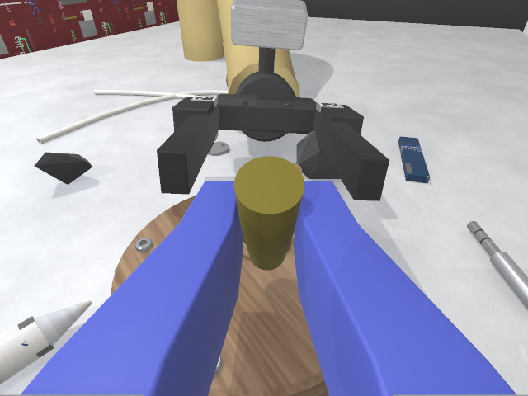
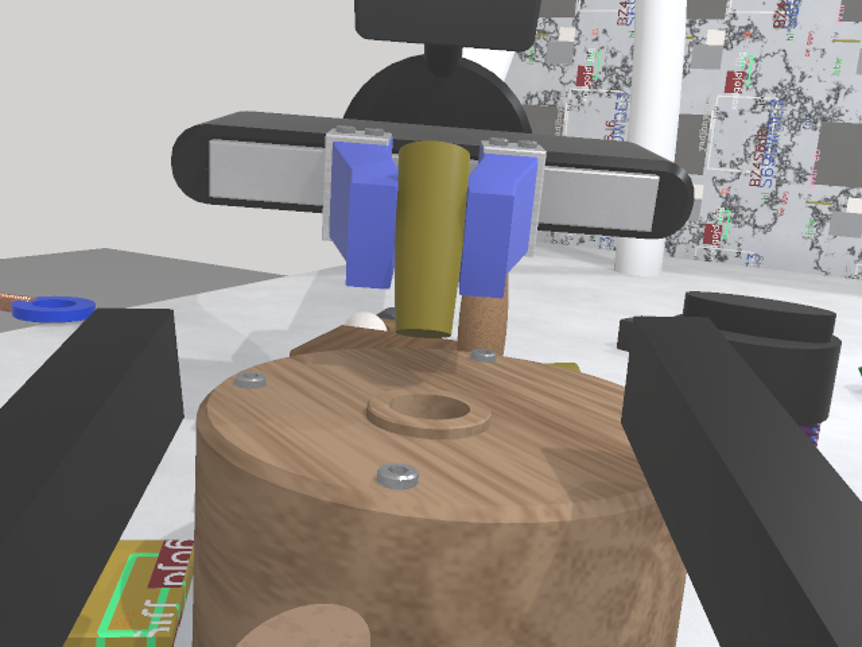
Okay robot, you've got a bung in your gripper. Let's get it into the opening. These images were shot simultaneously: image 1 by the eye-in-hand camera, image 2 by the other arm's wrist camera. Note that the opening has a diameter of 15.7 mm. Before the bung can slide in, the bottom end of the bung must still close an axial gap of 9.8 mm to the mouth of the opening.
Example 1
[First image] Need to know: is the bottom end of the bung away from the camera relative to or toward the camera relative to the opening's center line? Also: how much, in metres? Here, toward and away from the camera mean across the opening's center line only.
0.0190 m toward
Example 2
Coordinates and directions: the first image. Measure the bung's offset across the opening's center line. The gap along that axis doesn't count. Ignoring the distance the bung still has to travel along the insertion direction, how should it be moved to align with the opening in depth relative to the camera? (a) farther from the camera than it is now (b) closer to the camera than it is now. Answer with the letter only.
a
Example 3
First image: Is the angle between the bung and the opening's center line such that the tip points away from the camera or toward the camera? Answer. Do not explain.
away
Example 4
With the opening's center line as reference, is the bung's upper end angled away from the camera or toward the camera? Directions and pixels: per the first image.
toward
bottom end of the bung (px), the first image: (267, 252)
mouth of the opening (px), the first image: (261, 235)
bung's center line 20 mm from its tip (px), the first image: (268, 224)
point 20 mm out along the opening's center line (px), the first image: (261, 194)
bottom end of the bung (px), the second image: (423, 333)
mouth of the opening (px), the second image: (429, 406)
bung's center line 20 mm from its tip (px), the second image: (429, 241)
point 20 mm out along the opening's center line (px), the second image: (437, 303)
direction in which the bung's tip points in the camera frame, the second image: [-0.06, 0.98, -0.17]
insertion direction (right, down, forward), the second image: [-0.07, 0.98, 0.21]
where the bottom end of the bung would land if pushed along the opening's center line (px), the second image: (419, 378)
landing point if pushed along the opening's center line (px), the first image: (267, 272)
